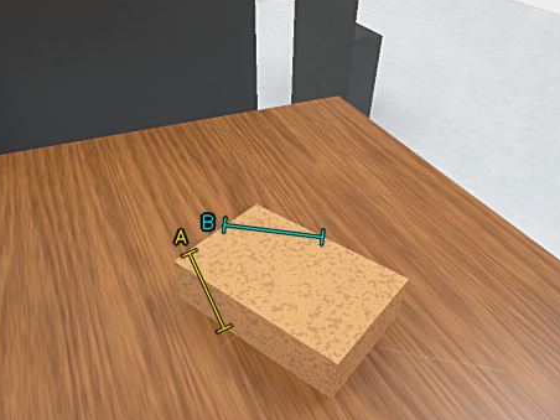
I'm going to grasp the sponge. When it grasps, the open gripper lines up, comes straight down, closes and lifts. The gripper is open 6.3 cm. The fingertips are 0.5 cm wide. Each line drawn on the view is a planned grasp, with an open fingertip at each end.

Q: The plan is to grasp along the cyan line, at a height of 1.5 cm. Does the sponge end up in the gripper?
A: No
